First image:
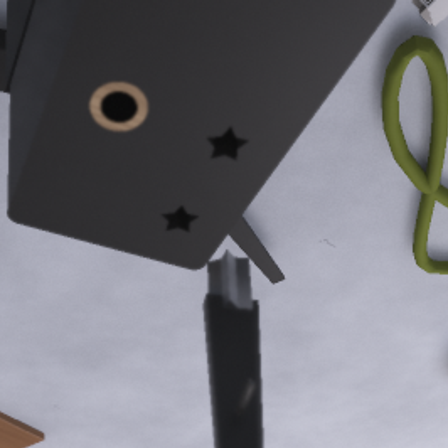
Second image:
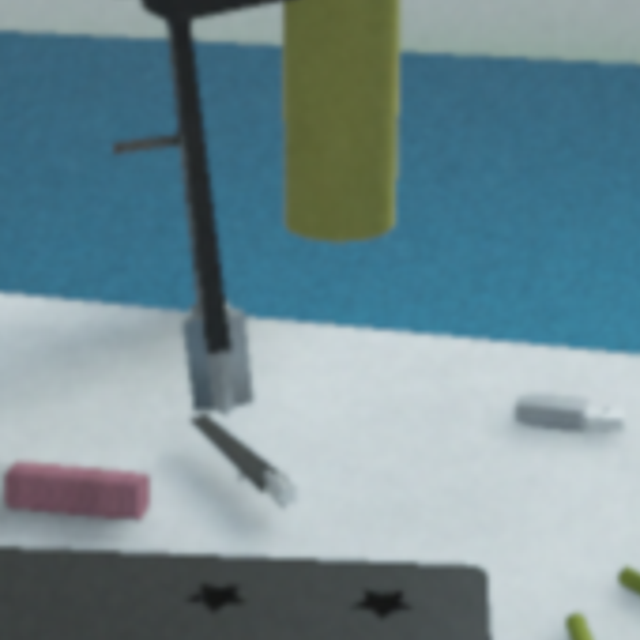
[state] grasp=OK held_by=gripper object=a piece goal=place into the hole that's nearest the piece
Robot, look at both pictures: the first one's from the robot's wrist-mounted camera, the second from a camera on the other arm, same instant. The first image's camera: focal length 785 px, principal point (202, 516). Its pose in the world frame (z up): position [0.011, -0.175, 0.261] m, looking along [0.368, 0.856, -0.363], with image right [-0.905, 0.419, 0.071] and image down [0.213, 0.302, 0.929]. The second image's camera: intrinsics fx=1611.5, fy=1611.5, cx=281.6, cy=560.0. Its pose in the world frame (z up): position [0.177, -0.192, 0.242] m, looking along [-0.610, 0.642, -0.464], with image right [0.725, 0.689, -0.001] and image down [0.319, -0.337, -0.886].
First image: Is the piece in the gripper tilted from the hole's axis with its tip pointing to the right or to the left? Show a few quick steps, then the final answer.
Tip at (228, 264)
30 mm back along its center line: (236, 403)
If it were straight, that would be at (243, 414)
The difference has a component of 6.0 px to the left
At about 6.21 px/mm, that's 6.0 / 6.21 = 1.0 mm
Its rear end leans asin(1.0 / 30) = 2° that way, so its tip points to the right
Final answer: right
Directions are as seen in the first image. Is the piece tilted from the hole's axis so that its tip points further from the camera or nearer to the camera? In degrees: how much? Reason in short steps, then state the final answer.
Tip at (228, 264)
30 mm back along its center line: (236, 403)
If it were straight, that would be at (243, 414)
The difference has a component of 10.0 px nearer to the camera
At about 3.01 px/mm, that's 10.0 / 3.01 = 3.3 mm
Its rear end leans asin(3.3 / 30) = 6° that way, so its tip points further from the camera
Final answer: further, 6°
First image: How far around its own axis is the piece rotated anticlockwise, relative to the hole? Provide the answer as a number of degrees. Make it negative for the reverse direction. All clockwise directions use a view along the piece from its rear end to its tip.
+14
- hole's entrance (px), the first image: (226, 145)
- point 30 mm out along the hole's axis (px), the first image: (240, 275)
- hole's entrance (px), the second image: (217, 596)
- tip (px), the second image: (222, 403)
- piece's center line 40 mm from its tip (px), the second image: (183, 67)
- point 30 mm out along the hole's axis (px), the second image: (212, 376)
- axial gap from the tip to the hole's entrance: 27.1 mm
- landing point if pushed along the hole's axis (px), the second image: (226, 602)
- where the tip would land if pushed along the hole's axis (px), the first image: (216, 148)
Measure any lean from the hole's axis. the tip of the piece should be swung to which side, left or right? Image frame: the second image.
left
